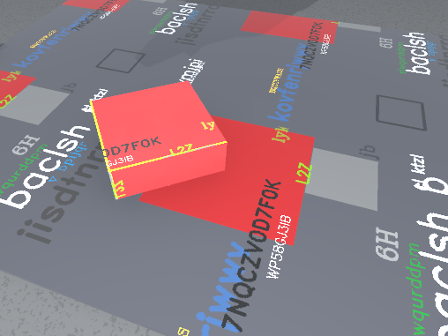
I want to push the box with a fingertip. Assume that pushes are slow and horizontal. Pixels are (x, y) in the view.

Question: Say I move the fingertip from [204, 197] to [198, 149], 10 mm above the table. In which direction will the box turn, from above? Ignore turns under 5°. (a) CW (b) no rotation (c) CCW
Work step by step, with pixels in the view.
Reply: In the view, it goes mostly up.
The center of mass is at [155, 134].
The push's line passes right of the center of mass.
Pushing up, right of the center of mass, turns it counterclockwise.
Answer: c
